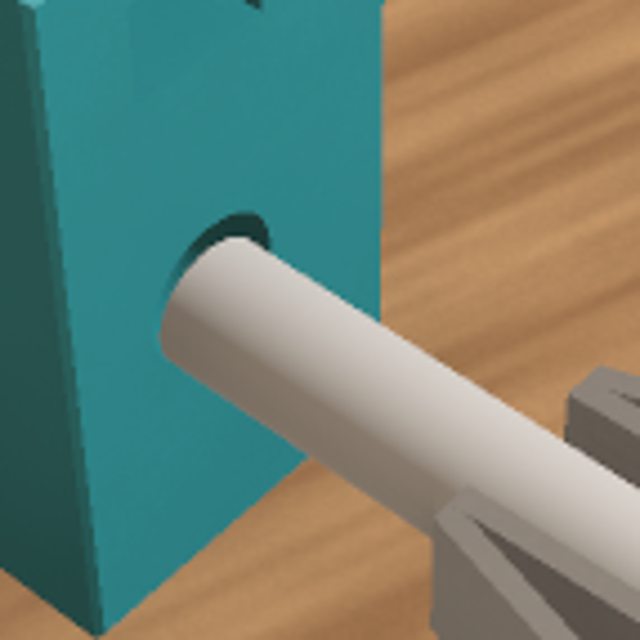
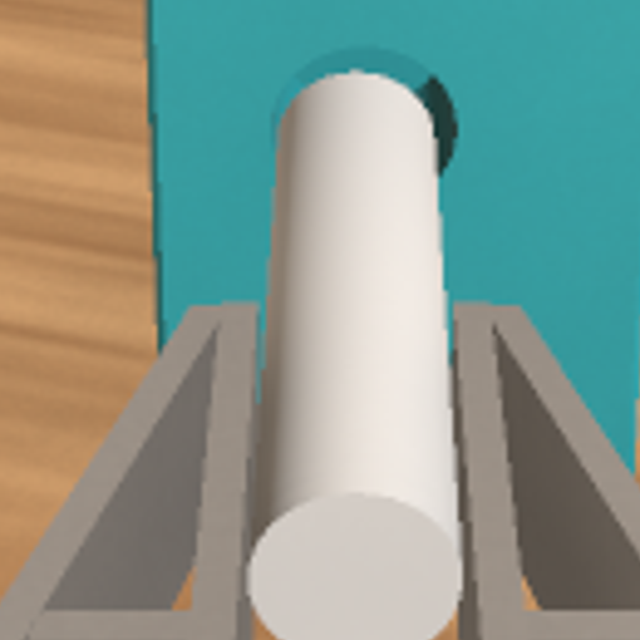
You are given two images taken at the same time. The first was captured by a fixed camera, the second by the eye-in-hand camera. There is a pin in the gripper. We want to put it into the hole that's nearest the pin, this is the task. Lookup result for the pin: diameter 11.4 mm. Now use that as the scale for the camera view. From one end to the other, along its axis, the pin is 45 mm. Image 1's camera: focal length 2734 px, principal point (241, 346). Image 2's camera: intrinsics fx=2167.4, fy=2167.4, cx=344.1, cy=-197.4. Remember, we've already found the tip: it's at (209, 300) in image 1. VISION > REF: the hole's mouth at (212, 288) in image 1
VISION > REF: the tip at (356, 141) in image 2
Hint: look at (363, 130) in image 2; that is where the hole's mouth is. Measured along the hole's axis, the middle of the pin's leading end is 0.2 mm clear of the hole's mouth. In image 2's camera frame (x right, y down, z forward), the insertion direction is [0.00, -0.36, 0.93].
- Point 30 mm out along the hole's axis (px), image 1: (511, 481)
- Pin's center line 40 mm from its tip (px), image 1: (616, 568)
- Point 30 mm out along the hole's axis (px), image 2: (367, 383)
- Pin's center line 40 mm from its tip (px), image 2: (355, 511)
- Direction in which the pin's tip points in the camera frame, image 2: [0.01, -0.37, 0.93]
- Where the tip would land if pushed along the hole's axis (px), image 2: (356, 140)
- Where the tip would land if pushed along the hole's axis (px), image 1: (208, 299)
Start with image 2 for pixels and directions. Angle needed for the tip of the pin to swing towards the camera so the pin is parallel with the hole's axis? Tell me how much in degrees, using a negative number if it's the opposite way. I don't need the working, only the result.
0
